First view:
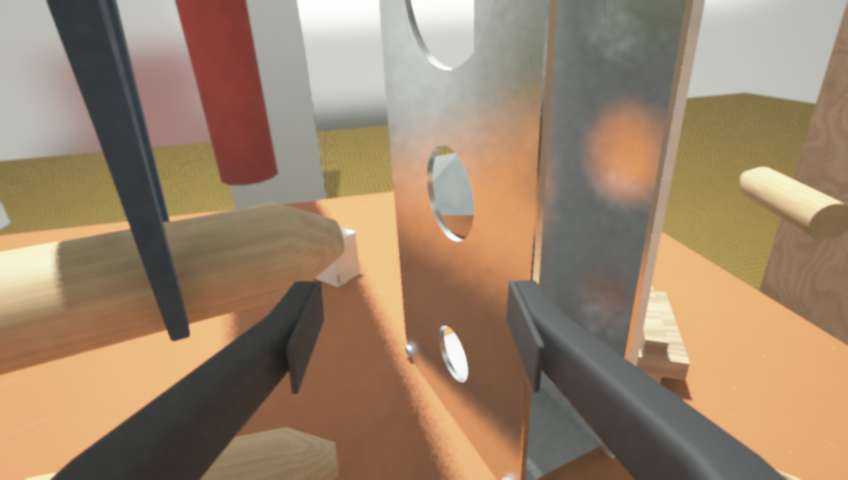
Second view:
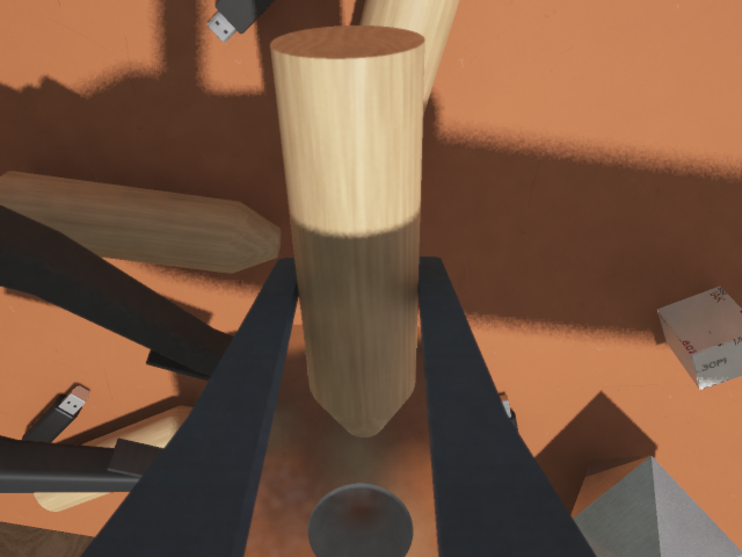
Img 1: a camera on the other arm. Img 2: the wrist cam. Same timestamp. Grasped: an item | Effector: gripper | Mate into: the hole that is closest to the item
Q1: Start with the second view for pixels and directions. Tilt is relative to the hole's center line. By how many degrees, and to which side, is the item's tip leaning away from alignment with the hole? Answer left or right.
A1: 3 degrees, right
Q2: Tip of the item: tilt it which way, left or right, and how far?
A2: 3° to the left
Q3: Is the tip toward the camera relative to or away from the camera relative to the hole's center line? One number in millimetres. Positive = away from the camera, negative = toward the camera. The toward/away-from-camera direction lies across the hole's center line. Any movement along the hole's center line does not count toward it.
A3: 6.3
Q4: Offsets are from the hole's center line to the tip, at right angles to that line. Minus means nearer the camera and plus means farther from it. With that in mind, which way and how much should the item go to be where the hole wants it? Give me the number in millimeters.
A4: -6.3 mm
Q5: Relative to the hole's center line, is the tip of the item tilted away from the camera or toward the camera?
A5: Away
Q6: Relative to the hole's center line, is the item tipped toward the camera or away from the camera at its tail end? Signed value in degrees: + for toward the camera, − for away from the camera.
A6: 2
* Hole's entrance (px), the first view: [448, 194]
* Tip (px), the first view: [337, 237]
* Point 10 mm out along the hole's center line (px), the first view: [421, 200]
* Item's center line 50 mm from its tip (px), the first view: [159, 277]
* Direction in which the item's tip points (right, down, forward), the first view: [0.88, -0.22, 0.42]
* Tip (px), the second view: [364, 421]
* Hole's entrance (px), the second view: [360, 527]
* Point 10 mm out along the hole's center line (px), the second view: [361, 506]
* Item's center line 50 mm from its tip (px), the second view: [357, 274]
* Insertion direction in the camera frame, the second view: [-0.02, 0.85, 0.53]
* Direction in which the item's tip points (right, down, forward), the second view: [0.02, 0.83, 0.56]
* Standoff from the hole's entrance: 39.3 mm
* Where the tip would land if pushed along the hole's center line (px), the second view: [362, 509]
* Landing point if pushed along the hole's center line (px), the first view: [448, 211]
